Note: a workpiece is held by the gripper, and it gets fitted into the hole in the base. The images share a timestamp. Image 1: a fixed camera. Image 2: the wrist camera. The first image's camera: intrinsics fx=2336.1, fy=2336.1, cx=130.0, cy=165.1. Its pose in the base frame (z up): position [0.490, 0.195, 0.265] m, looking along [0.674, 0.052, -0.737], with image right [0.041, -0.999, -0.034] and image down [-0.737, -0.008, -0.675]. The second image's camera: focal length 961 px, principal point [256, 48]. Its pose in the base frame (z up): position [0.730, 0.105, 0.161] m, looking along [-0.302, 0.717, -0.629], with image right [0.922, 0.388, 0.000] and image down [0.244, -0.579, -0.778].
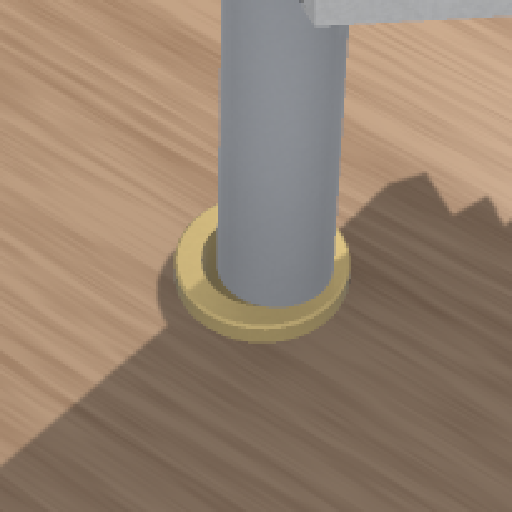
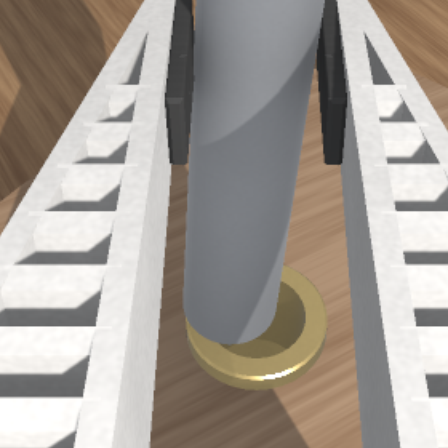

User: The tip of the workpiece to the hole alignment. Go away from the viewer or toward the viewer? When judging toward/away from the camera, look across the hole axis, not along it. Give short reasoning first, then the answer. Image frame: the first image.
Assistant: The first image: tip at [275, 265], hole at [262, 258]
The second image: tip at [229, 302], hole at [256, 315]
Let g be the gap along the axis, d the offset away from the first image's camera, and s the offset to the right in the first image
s ≈ 1.8 mm
In the first image it looks -0.9 mm out along the axis: 0.65 g + 0.76 d = -0.9
In the second image it looks 2.0 mm out along the axis: 0.58 g - 0.32 d - 0.75 s = 2.0
Solving: g = 3.5 mm, d = -4.2 mm
=> away
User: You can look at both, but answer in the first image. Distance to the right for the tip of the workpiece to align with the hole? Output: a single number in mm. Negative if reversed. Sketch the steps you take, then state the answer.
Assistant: Tip at [275, 265], hole at [262, 258]
Gap along the axis ≈ 3.4 mm
Pushed straight in, it lands at [274, 282]
Its miss has a component of 13.2 px to the right
Scale that way ≈ 7.5 px/mm
Offset = 13.2 / 7.5 = 1.8 mm
=> -1.8
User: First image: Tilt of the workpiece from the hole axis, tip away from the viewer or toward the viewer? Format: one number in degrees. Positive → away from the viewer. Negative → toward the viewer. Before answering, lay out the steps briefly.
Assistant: If it were straight, the workpiece would be seen about 40° from end-on
It's seen about 45° from end-on
Its upper end leans 45 - 40 = 5° away from the viewer, so its tip points toward the viewer
=> -5
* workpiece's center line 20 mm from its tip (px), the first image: [279, 153]
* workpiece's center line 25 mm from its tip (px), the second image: [239, 206]
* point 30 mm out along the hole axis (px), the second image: [256, 192]
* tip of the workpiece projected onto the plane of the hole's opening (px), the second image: [230, 315]
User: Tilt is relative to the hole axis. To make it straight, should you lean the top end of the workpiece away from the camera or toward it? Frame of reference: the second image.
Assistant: away
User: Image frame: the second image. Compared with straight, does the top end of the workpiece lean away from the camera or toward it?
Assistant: toward
